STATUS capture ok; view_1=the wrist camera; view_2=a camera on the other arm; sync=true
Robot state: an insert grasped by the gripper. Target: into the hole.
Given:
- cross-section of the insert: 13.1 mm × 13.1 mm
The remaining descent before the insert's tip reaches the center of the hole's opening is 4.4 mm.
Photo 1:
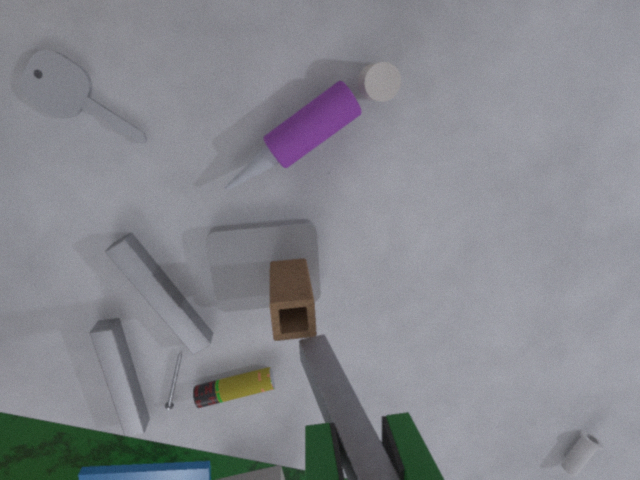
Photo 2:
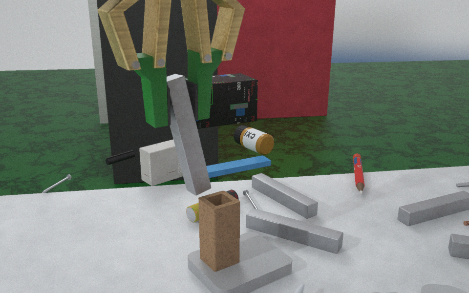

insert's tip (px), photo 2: (199,189)
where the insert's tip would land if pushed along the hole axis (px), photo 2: (199,195)
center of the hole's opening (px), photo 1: (293,320)
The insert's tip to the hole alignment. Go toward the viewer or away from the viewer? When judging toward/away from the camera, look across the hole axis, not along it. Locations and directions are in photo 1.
toward
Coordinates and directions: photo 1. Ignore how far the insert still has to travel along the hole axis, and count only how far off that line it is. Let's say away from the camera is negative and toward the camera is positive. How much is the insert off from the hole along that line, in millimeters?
-13 mm
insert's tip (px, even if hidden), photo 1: (312,347)
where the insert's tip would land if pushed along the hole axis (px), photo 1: (311,341)
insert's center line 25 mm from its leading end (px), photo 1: (329,383)
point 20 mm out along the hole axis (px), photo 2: (218,172)
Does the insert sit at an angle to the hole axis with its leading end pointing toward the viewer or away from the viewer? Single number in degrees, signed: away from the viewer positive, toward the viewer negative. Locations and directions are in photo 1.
-4
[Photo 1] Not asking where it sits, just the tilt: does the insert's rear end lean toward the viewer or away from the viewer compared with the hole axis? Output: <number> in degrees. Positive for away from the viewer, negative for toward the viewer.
4
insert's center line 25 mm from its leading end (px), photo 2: (190,156)
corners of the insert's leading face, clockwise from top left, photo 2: (187,190), (202,183), (211,188), (196,195)
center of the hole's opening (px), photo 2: (219,199)
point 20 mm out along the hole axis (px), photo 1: (295,345)
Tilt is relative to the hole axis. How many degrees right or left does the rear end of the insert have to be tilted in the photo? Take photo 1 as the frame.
11° left.
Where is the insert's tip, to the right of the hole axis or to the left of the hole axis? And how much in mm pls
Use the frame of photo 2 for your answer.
13 mm left
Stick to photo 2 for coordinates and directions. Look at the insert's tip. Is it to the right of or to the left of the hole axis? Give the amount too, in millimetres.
13 mm left
